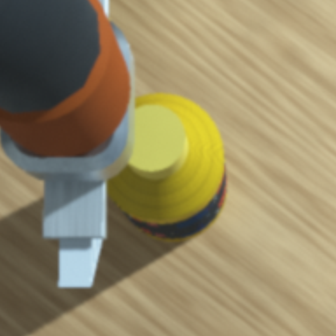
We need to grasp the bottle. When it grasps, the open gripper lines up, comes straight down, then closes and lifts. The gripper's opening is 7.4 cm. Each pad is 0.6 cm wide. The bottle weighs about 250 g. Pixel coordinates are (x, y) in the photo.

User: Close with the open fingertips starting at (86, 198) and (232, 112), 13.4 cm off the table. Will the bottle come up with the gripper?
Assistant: Yes.
